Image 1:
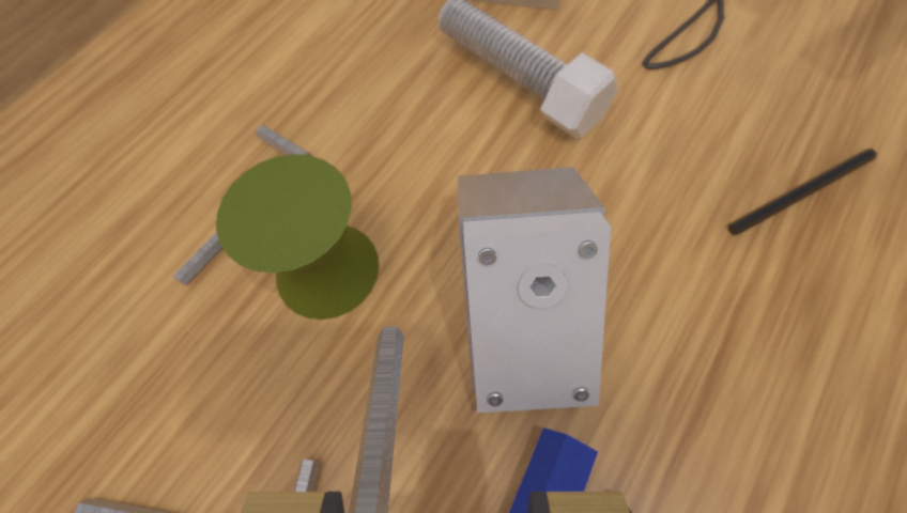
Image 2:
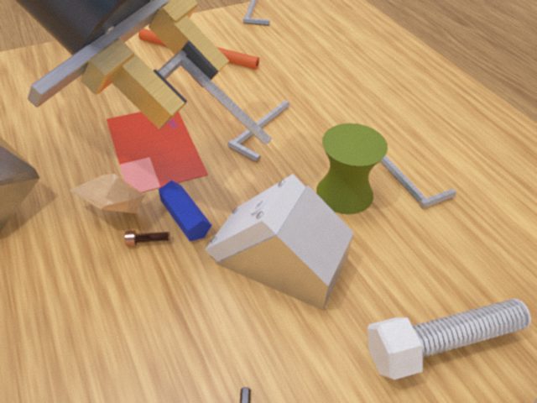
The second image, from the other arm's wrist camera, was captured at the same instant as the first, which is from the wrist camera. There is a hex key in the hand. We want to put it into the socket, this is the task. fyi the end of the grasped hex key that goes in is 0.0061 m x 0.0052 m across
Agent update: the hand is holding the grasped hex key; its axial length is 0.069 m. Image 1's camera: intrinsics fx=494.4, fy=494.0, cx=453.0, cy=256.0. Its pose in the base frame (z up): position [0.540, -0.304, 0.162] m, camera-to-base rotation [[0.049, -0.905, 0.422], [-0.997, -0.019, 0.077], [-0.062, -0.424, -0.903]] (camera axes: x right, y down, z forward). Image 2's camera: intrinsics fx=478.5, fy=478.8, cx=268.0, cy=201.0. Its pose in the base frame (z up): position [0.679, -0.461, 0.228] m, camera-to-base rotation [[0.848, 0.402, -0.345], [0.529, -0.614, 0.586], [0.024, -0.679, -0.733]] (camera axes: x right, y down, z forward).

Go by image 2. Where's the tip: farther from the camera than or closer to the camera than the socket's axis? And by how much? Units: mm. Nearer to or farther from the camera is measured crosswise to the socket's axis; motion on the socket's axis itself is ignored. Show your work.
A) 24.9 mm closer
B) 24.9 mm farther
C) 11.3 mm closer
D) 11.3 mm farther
Image 2: tip at (268, 141), socket at (258, 204)
Image 1: tip at (391, 334), socket at (543, 287)
Let g be the gap along the axis, d the offset away from image 2's camera, and s the offset to the right in image 2
s ≈ 28.1 mm
In image 2 it looks 21.0 mm out along the axis: 0.98 g + 0.22 d - 0.01 s = 21.0
In image 1 it looks -36.4 mm across the axis (right is positive): -0.84 d - 0.55 s = -36.4
Solving: g = 16.1 mm, d = 24.9 mm
Answer: B

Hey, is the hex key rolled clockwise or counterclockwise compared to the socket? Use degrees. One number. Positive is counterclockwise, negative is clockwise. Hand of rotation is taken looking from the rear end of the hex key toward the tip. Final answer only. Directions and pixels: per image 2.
-5
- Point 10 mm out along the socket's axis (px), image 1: (549, 308)
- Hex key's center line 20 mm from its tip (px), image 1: (383, 397)
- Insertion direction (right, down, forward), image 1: [0.00, -0.44, 0.90]
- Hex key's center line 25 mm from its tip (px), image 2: (236, 111)
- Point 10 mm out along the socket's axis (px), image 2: (245, 191)
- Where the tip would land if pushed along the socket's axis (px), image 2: (287, 162)
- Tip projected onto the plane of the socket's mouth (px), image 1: (398, 298)
